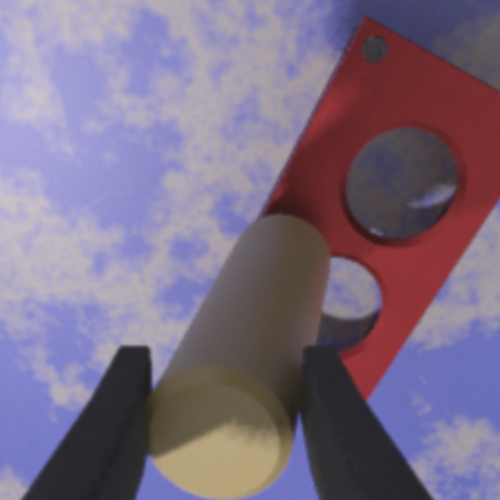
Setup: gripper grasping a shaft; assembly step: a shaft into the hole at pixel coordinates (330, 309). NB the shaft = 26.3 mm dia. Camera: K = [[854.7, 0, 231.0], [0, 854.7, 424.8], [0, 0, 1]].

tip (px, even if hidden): (281, 261)
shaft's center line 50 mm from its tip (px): (253, 335)
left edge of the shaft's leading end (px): (241, 266)
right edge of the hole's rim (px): (382, 301)
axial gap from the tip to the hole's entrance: 10.0 mm
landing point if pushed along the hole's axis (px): (280, 249)
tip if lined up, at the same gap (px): (333, 323)
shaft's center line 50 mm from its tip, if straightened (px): (288, 341)
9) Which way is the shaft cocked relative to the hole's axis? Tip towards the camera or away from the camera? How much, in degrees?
away, 3°
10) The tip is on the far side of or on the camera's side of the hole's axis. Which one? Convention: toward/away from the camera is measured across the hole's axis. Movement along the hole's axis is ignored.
camera's side
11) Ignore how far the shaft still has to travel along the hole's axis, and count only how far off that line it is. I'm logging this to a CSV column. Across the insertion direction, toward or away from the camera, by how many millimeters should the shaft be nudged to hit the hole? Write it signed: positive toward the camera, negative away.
-19.8
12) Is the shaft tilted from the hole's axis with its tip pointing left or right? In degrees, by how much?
right, 8°
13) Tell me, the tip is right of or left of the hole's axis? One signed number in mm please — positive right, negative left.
-11.3
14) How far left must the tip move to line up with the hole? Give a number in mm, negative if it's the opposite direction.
-11.3
